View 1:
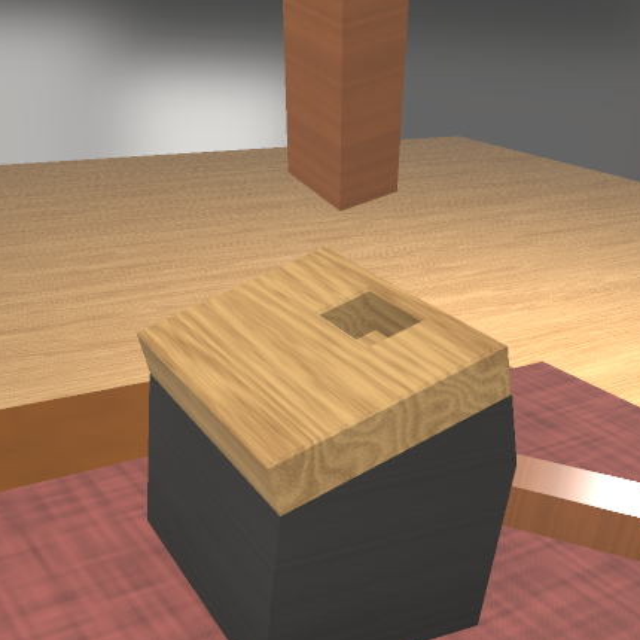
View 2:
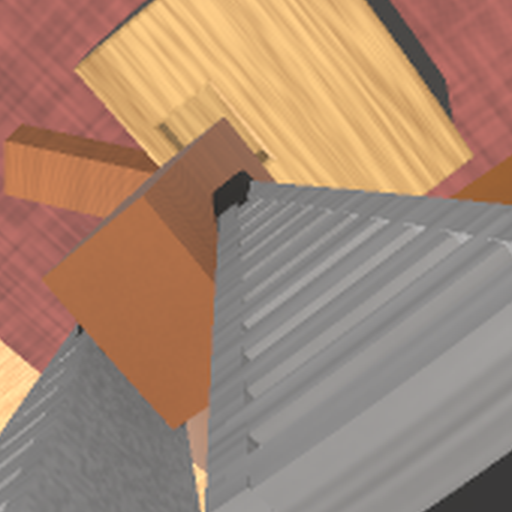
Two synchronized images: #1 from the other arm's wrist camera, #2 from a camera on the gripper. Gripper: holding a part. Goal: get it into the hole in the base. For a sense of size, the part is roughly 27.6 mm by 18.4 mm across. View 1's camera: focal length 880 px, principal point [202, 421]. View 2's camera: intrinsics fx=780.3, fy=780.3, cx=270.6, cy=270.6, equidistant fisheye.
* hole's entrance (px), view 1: [368, 315]
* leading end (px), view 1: [341, 181]
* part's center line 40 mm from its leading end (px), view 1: [342, 36]
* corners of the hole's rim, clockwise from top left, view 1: [318, 312], [369, 288], [422, 318], [368, 345]
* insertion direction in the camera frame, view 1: [0.25, 0.79, 0.56]
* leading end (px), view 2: [230, 185]
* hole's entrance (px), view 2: [214, 142]
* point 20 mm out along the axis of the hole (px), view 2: [218, 160]
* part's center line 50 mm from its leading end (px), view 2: [198, 243]
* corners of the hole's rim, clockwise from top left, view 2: [157, 127], [209, 84], [271, 158], [219, 199]
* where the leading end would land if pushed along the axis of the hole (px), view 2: [219, 143]
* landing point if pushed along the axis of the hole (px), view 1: [364, 315]
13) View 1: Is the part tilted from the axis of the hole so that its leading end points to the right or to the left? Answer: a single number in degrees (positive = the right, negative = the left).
-10
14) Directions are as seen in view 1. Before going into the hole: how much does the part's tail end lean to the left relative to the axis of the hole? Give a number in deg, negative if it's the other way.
-10
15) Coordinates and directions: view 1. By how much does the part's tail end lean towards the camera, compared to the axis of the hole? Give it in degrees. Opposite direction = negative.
6
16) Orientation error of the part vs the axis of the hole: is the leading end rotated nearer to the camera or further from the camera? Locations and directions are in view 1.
further
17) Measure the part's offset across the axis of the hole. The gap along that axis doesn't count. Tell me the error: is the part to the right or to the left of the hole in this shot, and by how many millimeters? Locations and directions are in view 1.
To the left, 1.4 millimeters
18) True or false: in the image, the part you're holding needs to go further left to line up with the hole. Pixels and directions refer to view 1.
False
